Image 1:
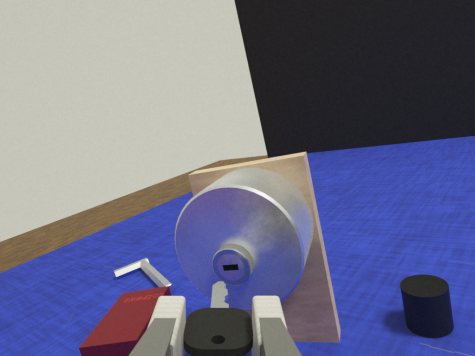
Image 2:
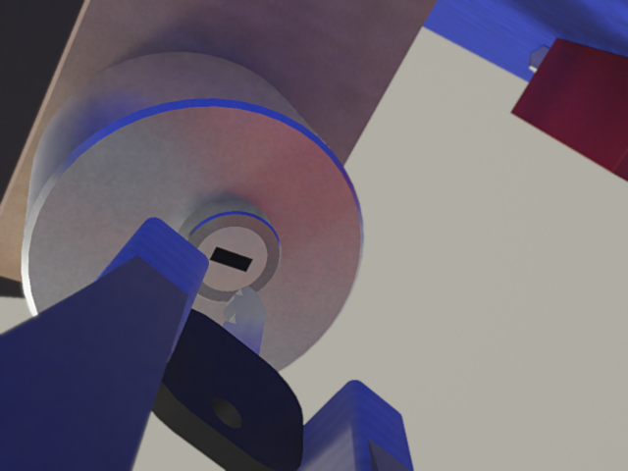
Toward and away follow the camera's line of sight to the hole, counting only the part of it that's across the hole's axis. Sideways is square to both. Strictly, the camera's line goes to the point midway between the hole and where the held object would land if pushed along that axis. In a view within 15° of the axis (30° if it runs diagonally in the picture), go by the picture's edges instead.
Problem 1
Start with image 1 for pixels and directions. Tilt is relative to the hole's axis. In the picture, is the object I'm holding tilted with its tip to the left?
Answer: Yes
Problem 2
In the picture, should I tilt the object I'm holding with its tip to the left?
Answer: No
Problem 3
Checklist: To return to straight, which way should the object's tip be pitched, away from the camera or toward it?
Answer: The tip should be pitched 13° toward the camera.
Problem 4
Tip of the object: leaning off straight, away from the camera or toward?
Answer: Away
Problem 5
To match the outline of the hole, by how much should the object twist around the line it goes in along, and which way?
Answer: Anticlockwise, 14°.
